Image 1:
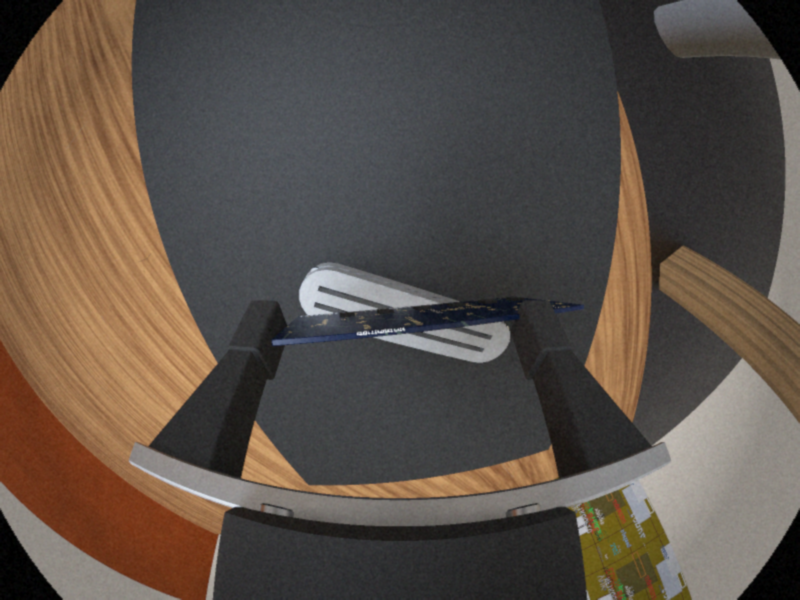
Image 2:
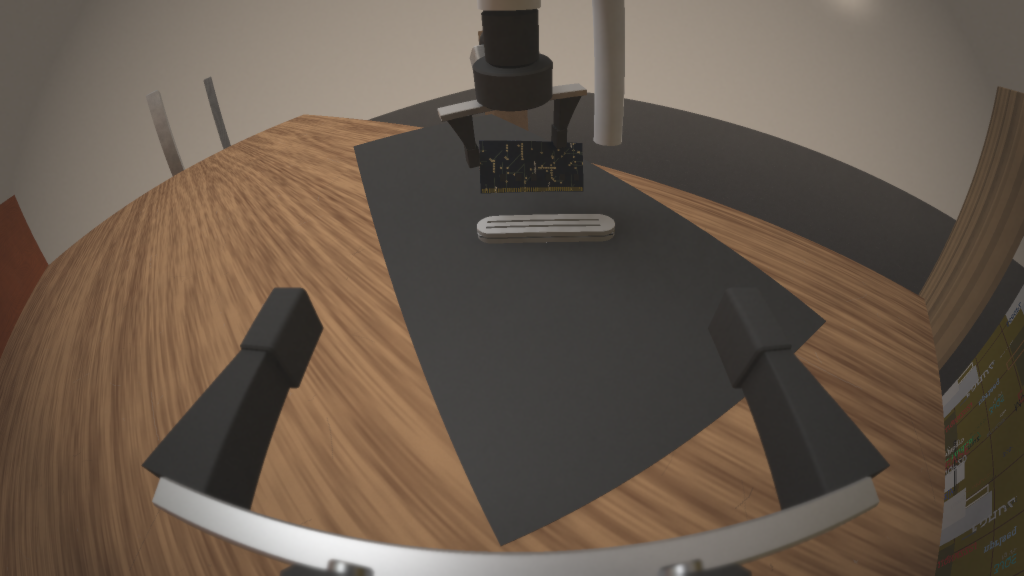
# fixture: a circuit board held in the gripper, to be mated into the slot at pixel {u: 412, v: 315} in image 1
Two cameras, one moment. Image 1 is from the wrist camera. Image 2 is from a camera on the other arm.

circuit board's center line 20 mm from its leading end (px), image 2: (533, 169)

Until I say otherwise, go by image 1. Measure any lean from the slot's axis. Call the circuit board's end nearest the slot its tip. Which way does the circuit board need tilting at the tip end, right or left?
Right

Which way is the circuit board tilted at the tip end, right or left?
Left

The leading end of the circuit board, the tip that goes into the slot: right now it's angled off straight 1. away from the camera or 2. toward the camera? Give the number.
1

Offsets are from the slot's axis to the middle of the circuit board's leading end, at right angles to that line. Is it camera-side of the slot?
Yes.
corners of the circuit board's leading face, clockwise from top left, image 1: (304, 315), (508, 297), (508, 300), (304, 319)
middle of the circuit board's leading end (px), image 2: (534, 191)
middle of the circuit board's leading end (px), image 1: (416, 307)
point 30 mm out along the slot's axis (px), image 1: (419, 352)
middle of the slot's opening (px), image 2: (543, 220)
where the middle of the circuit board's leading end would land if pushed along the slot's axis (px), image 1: (411, 286)
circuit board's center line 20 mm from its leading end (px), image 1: (431, 313)
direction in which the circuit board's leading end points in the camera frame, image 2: [0.03, 0.97, 0.24]

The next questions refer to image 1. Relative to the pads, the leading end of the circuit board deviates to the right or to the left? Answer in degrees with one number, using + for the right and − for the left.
-12
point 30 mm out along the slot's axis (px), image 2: (542, 189)
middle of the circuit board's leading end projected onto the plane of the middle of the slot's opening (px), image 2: (535, 212)

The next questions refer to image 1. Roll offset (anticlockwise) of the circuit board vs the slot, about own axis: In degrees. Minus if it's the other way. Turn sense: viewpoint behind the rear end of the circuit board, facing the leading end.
21

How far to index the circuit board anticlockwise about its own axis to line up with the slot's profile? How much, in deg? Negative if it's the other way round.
-21
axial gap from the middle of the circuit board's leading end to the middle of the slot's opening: 20.8 mm

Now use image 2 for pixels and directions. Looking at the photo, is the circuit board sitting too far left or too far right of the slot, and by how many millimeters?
Too far left, 6.9 mm

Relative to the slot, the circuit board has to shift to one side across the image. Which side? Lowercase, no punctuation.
right
